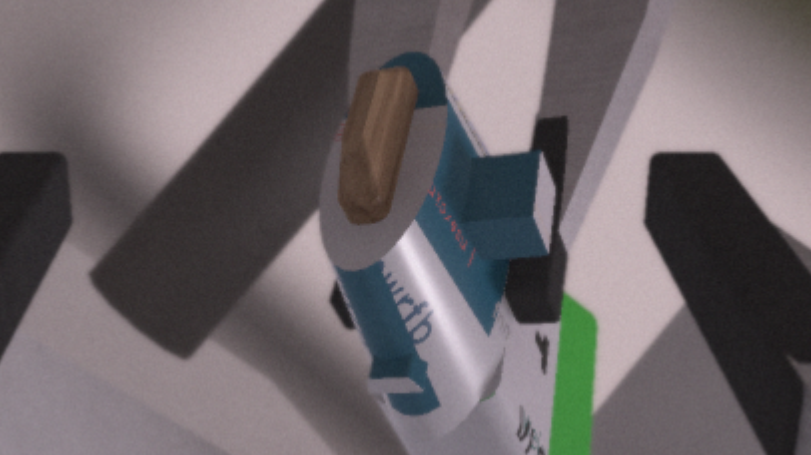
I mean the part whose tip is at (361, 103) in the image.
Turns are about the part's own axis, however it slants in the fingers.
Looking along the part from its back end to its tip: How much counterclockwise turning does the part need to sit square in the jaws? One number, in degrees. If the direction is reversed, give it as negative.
1.9
